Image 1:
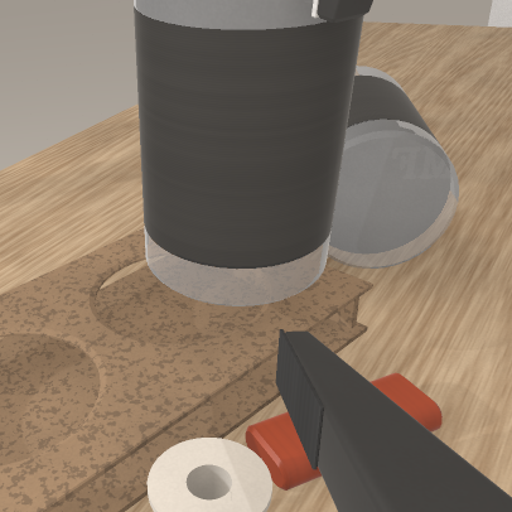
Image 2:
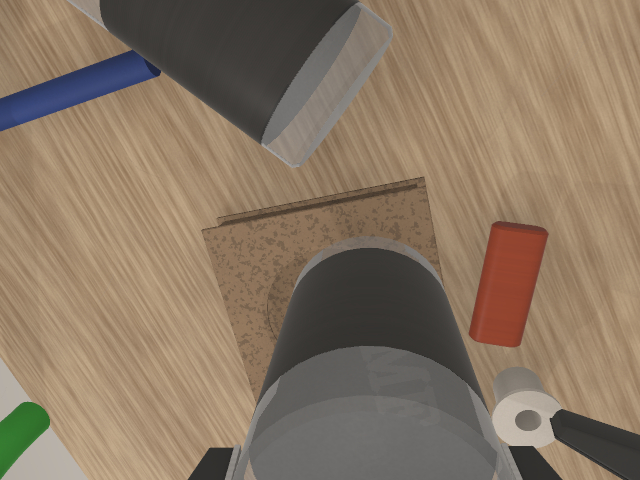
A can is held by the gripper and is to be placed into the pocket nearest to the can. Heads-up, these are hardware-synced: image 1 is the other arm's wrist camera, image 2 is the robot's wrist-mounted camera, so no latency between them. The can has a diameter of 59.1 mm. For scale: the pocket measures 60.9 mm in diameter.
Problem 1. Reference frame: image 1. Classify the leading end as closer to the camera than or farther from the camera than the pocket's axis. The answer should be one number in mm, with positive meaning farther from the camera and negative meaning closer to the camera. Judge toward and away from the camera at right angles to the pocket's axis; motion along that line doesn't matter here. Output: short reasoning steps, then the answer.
Image 1: leading end at (234, 256), pocket at (179, 290)
Image 2: leading end at (368, 306), pocket at (335, 315)
Let g be the gap along the axis, d the offset away from image 1's camera, and s the offset to the right in image 1
s ≈ 19.2 mm
In image 1 it looks 10.3 mm out along the axis: 0.85 g + 0.53 d - 0.03 s = 10.3
In image 2 it looks 11.2 mm across the axis (right is positive): -0.96 d + 0.29 s = 11.2
Solving: g = 16.5 mm, d = -5.9 mm
=> -5.9
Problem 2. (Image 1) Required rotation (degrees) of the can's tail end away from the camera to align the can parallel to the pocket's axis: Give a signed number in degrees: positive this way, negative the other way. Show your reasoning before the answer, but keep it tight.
Leading end at (234, 256)
50 mm back along its center line: (241, 109)
If it were straight, that would be at (233, 105)
The difference has a component of 3.7 px closer to the camera
At about 1.05 px/mm, that's 3.7 / 1.05 = 3.5 mm
Its tail end leans asin(3.5 / 50) = 4° that way, so its leading end points farther from the camera
=> 4
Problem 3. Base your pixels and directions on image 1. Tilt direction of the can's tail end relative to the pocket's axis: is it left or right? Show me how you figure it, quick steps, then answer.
Leading end at (234, 256)
50 mm back along its center line: (241, 109)
If it were straight, that would be at (233, 105)
The difference has a component of 7.2 px right
At about 3.49 px/mm, that's 7.2 / 3.49 = 2.1 mm
Its tail end leans asin(2.1 / 50) = 2° that way, so its leading end points left
=> Right
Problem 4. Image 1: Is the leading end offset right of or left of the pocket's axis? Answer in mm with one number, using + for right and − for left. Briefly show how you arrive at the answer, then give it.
Leading end at (234, 256), pocket at (179, 290)
Gap along the axis ≈ 16.3 mm
Pushed straight in, it lands at (234, 297)
Its miss has a component of 54.9 px right
Scale that way ≈ 2.86 px/mm
Offset = 54.9 / 2.86 = 19.2 mm
=> 19.2
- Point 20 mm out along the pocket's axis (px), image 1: (176, 240)
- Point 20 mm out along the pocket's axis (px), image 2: (328, 339)
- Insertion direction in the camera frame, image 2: [0.15, -0.31, 0.94]
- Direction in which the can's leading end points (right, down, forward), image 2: [0.07, -0.32, 0.95]
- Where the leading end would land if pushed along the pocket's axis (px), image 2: (371, 289)
